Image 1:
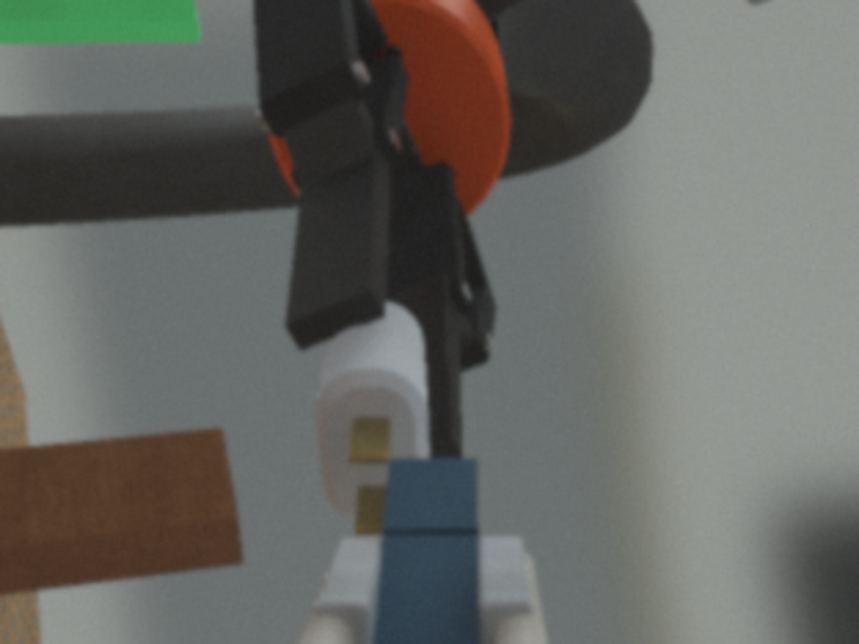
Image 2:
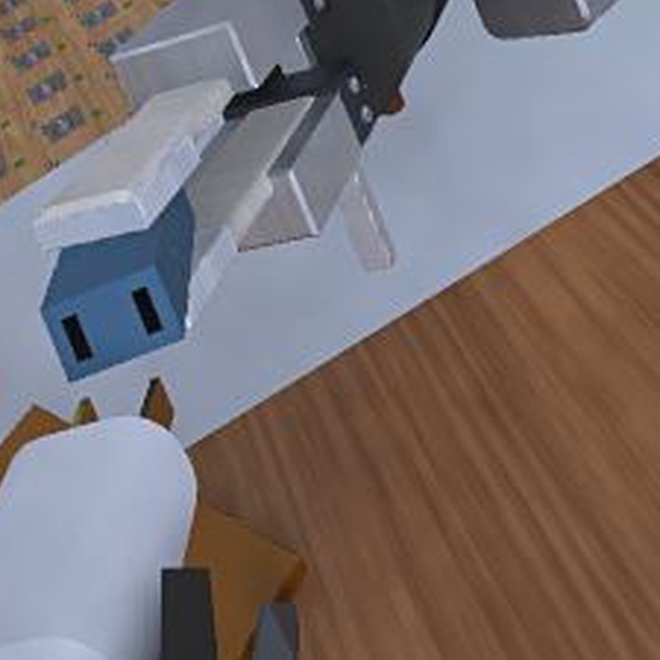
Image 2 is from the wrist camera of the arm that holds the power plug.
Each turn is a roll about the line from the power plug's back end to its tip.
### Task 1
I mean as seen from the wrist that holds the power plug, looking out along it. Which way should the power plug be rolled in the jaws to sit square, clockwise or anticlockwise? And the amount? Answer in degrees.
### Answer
23.7 deg clockwise

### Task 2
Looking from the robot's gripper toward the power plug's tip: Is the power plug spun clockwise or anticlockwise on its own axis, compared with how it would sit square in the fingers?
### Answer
anticlockwise

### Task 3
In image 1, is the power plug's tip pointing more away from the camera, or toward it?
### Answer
toward

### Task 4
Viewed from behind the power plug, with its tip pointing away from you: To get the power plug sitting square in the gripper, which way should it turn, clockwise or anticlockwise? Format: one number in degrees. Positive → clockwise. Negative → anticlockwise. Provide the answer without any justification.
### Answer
23.7

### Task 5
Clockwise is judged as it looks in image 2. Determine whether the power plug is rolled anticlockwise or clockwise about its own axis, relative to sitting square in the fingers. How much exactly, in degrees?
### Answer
23.7 deg anticlockwise
